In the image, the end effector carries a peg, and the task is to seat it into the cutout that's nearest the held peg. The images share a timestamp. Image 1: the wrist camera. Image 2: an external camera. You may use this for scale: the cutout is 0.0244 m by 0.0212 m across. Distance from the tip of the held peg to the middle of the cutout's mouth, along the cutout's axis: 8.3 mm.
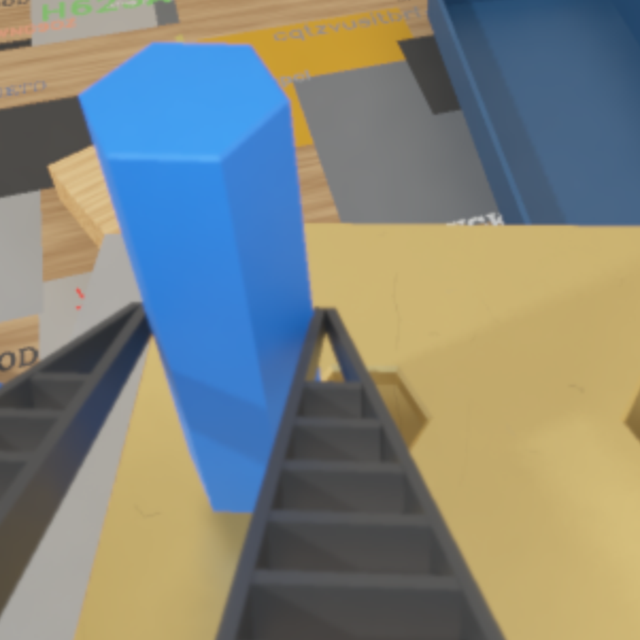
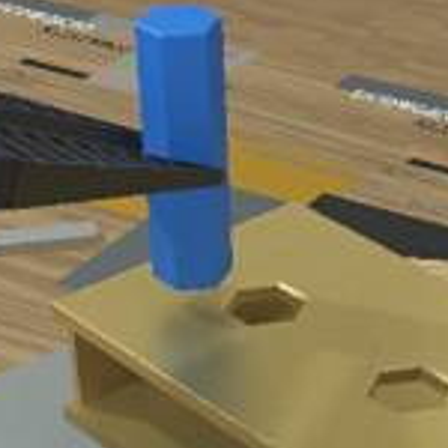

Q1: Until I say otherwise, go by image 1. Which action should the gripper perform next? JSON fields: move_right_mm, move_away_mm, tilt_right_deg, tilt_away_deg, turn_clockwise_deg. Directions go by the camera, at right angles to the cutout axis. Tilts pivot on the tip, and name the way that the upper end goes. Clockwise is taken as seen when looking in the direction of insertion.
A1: {"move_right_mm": 18.6, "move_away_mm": 9.7, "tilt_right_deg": 0, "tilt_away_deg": 0, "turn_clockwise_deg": -1}
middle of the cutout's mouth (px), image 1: [361, 416]
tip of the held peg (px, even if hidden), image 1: [259, 456]
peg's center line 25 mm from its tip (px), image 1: [241, 370]
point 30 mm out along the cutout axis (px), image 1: [355, 315]
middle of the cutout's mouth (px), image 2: [264, 303]
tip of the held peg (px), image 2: [192, 273]
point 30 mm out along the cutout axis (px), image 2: [261, 212]
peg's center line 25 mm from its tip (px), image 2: [188, 196]
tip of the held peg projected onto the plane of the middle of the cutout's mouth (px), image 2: [194, 297]
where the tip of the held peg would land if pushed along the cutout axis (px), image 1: [264, 481]
